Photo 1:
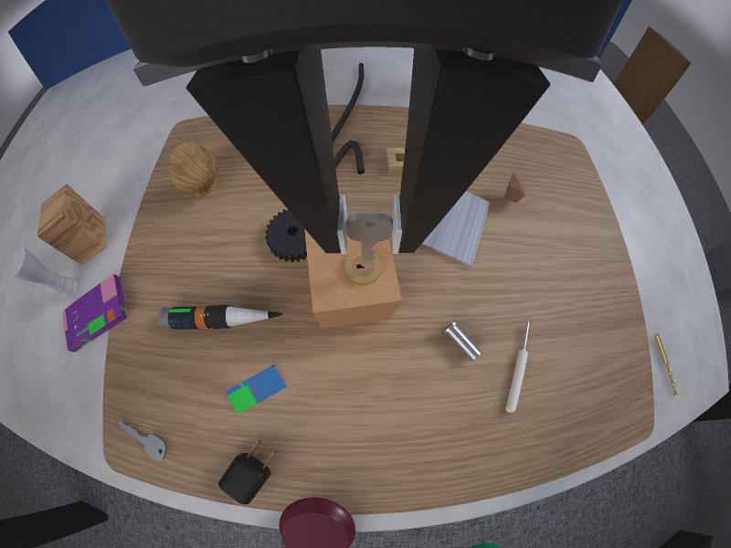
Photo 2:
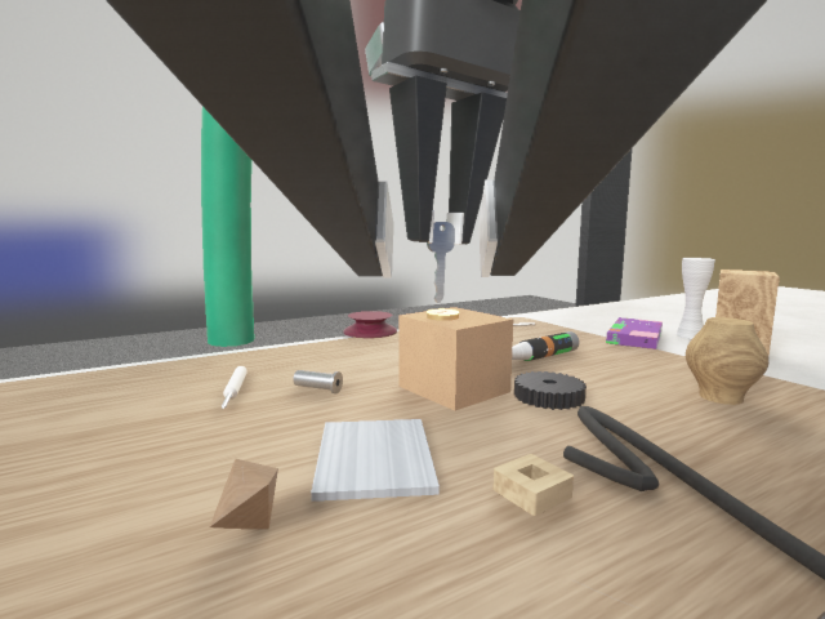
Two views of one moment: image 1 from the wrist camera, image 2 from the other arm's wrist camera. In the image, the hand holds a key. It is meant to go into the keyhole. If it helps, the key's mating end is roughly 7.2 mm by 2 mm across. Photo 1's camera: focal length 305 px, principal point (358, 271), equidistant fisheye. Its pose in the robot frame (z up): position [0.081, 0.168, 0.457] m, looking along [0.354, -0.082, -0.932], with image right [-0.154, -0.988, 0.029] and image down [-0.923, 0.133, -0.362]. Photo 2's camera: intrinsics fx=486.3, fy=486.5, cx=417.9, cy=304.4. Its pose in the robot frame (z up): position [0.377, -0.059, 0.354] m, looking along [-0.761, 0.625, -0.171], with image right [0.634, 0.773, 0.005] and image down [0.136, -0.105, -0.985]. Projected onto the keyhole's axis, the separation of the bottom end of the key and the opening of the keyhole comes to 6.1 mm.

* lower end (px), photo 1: (367, 266)
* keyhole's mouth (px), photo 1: (363, 265)
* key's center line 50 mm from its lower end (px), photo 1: (370, 218)
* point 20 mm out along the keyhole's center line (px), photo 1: (364, 251)
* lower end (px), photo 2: (437, 302)
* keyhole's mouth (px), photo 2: (442, 312)
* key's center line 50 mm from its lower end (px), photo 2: (441, 225)
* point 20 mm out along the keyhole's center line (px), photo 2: (443, 281)
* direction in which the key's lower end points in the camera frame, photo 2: [-0.04, 0.99, 0.16]
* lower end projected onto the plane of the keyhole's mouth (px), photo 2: (437, 311)
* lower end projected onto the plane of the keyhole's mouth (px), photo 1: (367, 270)
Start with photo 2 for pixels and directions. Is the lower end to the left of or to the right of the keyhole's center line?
left
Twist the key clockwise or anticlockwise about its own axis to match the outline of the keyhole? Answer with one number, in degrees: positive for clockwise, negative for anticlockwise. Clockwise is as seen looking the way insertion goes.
-10
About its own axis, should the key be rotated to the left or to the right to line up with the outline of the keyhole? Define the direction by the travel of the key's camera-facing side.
right
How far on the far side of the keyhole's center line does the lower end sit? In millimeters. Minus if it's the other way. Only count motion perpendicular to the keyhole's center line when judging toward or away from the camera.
0.9
